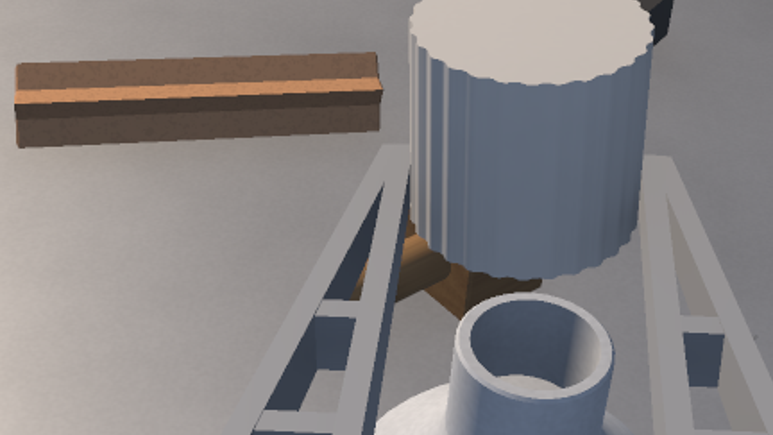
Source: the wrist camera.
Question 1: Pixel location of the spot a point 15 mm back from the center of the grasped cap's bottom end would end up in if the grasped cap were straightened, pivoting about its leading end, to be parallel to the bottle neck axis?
(543, 75)

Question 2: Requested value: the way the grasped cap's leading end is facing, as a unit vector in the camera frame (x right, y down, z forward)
[-0.03, 0.88, 0.47]

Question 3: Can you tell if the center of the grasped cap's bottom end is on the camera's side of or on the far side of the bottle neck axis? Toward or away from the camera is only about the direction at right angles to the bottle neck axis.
Far side

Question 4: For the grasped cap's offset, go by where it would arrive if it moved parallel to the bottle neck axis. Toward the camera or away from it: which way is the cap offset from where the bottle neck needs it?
Away

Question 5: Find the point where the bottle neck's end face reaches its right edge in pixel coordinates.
(615, 356)

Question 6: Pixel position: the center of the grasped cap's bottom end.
(523, 208)

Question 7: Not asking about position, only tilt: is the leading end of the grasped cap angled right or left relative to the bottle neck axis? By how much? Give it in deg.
5° right

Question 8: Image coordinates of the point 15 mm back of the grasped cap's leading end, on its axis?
(529, 74)

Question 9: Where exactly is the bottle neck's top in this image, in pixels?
(535, 343)
